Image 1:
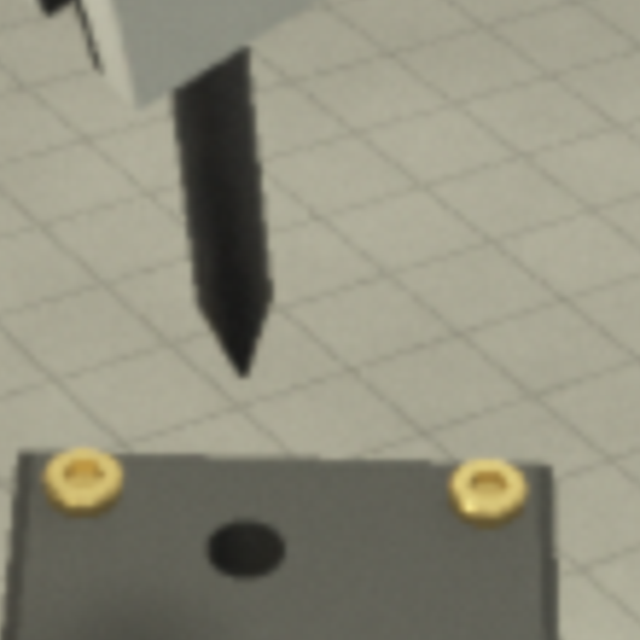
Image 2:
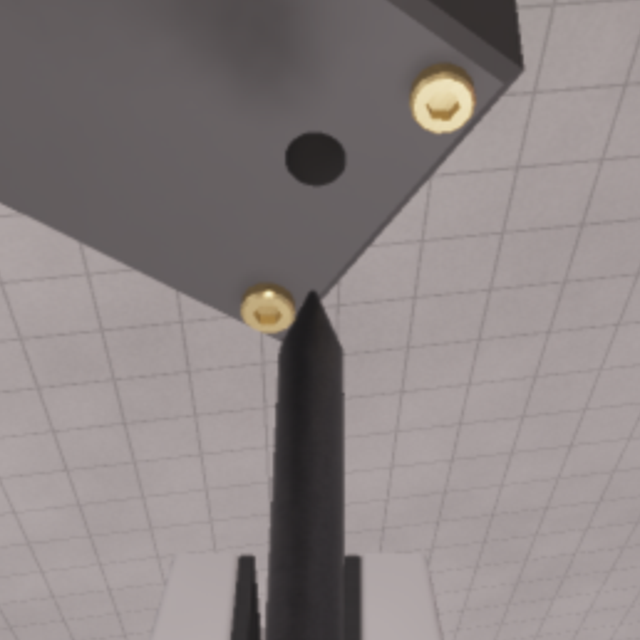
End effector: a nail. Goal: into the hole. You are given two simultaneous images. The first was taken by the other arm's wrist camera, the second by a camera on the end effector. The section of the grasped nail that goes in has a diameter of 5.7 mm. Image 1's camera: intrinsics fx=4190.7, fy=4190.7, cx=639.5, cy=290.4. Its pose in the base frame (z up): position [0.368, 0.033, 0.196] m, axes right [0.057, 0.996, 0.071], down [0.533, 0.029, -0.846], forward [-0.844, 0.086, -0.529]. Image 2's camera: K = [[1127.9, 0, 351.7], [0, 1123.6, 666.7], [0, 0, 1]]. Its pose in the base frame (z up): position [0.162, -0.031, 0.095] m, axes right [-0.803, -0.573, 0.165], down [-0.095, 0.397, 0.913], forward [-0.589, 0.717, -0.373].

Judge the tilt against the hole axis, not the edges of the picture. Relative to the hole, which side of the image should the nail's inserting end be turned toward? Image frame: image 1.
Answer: Left

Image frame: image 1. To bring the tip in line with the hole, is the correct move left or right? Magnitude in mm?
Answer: right, 0.5 mm
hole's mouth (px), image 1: [245, 549]
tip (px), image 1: [242, 374]
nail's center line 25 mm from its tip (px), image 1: [216, 134]
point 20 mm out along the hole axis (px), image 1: [250, 365]
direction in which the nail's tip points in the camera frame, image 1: [0.00, 0.68, 0.73]
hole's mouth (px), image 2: [315, 159]
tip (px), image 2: [312, 293]
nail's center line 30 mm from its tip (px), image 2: [306, 543]
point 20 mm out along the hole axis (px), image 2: [312, 303]
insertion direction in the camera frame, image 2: [0.00, -0.87, 0.48]
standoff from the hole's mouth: 19.3 mm
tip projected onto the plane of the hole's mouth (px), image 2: [316, 154]
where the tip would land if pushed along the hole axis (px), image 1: [239, 552]

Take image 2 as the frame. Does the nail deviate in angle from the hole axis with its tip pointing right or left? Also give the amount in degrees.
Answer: 0°
